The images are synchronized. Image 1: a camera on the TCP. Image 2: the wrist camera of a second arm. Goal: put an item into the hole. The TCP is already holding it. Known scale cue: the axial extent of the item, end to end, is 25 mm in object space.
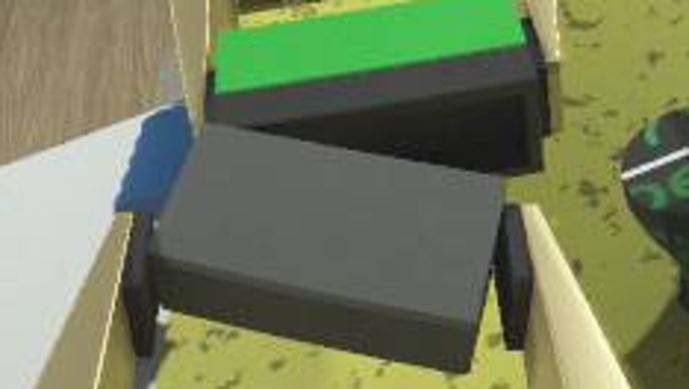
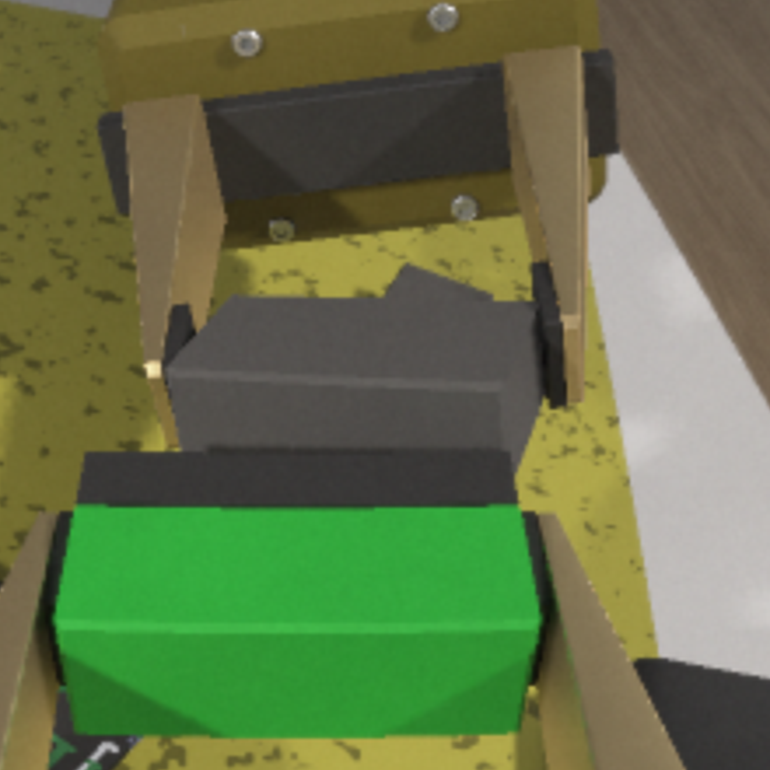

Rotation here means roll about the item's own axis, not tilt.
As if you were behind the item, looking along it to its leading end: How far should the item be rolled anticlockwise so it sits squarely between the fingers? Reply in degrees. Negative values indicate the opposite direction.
-2

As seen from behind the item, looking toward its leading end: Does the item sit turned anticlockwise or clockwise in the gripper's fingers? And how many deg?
anticlockwise, 2 degrees

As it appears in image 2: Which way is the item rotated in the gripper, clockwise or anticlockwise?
clockwise
